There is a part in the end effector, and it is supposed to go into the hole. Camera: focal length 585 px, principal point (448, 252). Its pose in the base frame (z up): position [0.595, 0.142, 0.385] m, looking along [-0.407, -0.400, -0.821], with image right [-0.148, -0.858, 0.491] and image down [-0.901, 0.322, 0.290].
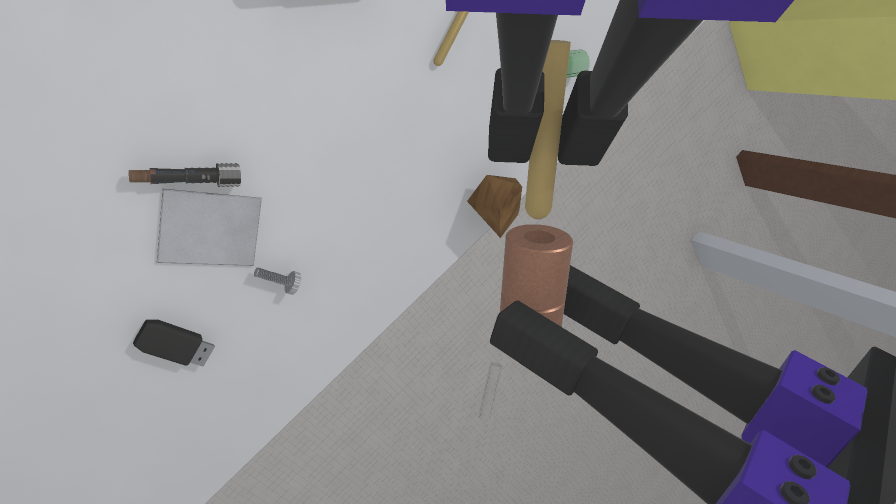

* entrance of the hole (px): (539, 236)
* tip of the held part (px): (537, 218)
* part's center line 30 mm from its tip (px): (550, 88)
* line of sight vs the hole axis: 66 degrees
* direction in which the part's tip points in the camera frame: [-0.03, 0.90, 0.43]
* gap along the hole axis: 6.4 mm
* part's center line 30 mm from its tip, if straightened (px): (550, 88)
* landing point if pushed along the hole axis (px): (534, 242)
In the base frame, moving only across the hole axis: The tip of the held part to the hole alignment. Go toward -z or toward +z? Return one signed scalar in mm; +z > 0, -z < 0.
-2.3
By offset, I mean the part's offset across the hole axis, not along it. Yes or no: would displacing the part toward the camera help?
No
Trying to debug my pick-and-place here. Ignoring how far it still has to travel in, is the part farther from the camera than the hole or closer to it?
Closer
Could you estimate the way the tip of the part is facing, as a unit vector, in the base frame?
[-0.98, 0.14, -0.11]
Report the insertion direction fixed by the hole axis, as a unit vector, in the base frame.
[-0.98, 0.14, -0.11]
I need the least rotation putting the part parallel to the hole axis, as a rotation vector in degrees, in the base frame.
[0, 0, 0]
